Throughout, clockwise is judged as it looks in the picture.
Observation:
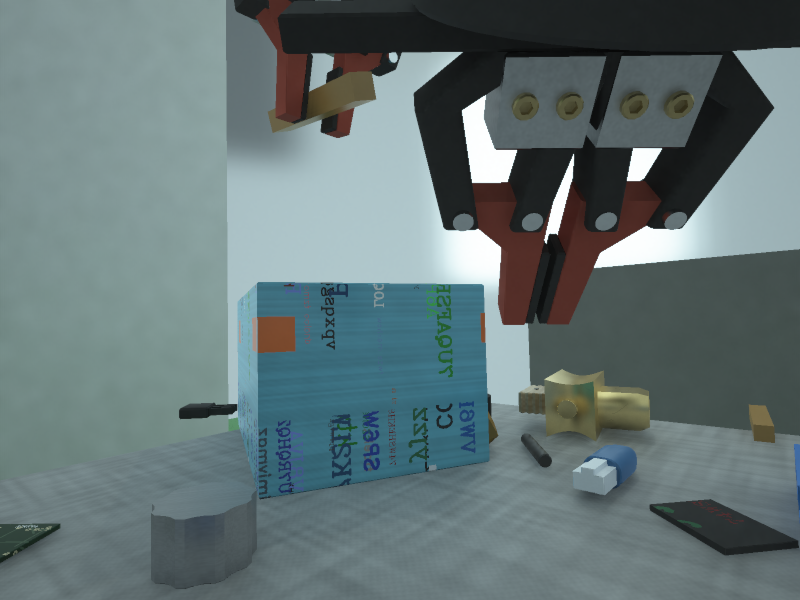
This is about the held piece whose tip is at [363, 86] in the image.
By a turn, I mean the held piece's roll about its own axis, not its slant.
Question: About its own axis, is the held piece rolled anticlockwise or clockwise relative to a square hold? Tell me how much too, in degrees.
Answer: anticlockwise, 22°

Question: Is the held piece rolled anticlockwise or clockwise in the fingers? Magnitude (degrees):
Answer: anticlockwise, 22°
